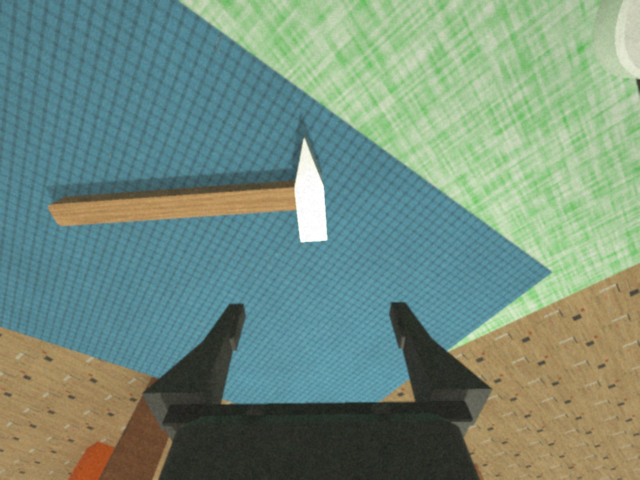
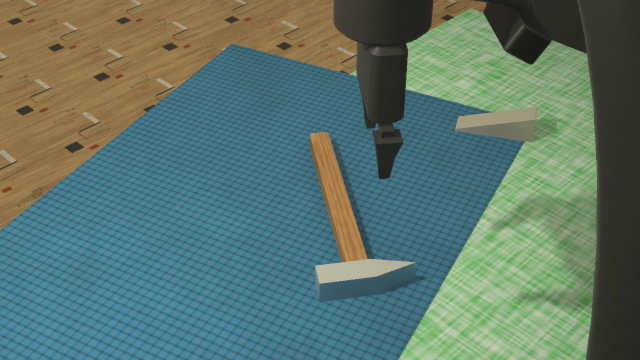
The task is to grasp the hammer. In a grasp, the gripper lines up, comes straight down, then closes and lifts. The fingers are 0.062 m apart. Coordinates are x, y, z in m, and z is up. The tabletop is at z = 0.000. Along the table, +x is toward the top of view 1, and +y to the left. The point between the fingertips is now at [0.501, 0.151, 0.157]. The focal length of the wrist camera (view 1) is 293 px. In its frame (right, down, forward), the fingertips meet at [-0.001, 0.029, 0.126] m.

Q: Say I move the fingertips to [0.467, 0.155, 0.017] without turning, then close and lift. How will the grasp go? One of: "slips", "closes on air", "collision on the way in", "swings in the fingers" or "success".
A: success

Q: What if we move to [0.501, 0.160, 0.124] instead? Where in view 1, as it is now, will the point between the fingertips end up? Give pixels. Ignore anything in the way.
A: [300, 263]

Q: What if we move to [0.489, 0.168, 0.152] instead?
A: [282, 318]
